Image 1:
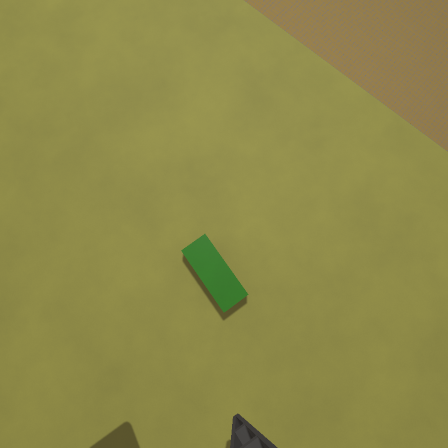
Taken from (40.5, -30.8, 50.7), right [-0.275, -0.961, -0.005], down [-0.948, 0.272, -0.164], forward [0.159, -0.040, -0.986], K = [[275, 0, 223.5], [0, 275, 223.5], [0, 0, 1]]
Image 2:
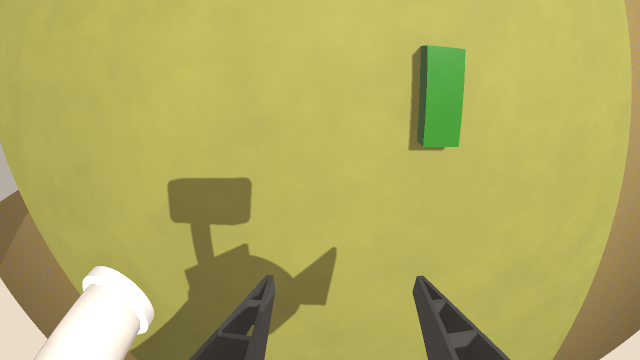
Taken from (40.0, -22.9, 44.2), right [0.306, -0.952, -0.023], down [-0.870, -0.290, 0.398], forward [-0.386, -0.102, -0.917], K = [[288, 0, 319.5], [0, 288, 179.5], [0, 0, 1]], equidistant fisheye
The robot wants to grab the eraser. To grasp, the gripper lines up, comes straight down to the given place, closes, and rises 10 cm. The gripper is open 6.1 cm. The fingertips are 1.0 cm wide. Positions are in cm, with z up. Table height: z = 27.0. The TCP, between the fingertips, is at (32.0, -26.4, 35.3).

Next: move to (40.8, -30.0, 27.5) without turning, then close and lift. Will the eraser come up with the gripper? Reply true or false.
true

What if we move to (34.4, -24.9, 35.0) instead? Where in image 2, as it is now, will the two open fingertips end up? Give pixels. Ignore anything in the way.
(252, 225) and (409, 228)

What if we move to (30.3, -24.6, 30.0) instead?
(253, 232) and (354, 235)
